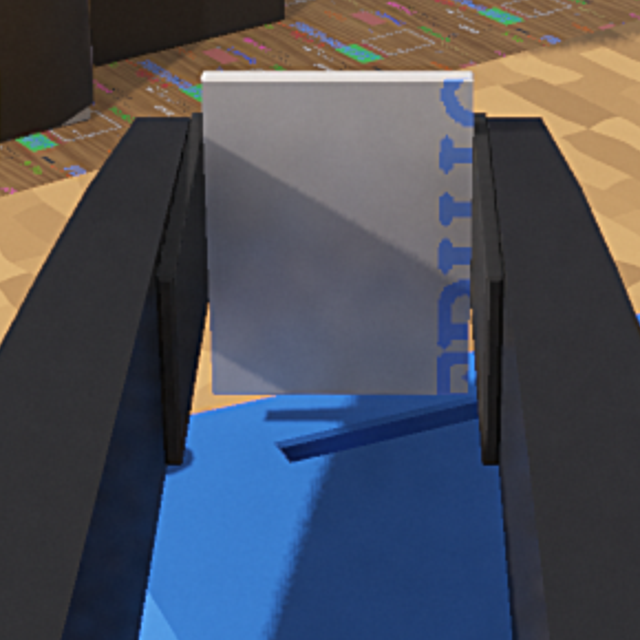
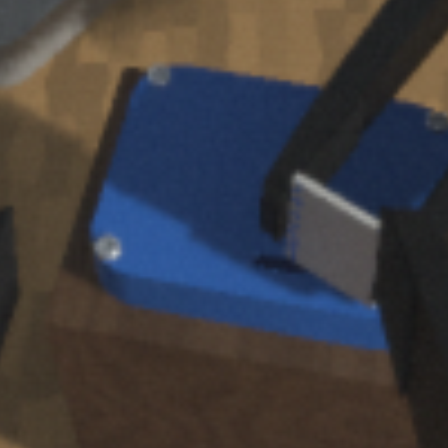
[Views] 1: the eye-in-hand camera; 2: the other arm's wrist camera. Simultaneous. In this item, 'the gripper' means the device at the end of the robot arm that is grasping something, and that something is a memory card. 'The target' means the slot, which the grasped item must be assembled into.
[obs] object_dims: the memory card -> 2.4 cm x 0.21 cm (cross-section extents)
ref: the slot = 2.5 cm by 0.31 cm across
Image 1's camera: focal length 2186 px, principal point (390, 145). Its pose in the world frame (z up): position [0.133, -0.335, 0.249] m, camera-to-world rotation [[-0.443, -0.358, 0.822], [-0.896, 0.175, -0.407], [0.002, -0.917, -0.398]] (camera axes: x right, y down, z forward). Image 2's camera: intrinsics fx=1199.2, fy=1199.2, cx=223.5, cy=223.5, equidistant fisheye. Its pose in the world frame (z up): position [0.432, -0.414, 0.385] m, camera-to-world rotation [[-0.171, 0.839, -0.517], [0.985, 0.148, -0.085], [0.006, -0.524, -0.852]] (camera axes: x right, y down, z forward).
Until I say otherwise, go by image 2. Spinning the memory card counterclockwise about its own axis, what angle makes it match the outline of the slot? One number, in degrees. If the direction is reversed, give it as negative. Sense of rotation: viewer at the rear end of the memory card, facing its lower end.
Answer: 25
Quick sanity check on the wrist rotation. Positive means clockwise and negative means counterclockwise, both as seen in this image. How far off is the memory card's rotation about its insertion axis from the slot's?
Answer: 25°
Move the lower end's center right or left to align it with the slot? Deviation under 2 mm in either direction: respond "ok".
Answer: Left
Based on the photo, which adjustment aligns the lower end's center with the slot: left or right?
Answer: Left
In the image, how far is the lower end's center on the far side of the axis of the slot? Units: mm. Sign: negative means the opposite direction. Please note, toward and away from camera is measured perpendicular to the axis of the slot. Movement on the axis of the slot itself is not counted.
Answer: -3.6
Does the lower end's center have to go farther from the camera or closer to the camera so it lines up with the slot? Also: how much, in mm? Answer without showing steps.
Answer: Farther, 3.6 mm
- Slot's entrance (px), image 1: (408, 423)
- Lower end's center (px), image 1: (340, 390)
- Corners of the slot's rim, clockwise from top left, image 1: (279, 443), (518, 388), (533, 402), (292, 459)
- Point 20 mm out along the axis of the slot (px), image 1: (409, 232)
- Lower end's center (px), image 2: (330, 279)
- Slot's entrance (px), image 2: (308, 268)
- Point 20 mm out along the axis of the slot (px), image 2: (314, 223)
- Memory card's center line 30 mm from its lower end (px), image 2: (342, 209)
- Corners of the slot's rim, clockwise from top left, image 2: (256, 253), (362, 272), (360, 283), (254, 264)
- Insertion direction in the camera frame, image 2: [-0.01, 0.52, 0.85]
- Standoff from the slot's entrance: 3.0 mm
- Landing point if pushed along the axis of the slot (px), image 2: (329, 285)
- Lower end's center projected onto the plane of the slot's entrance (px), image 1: (340, 418)
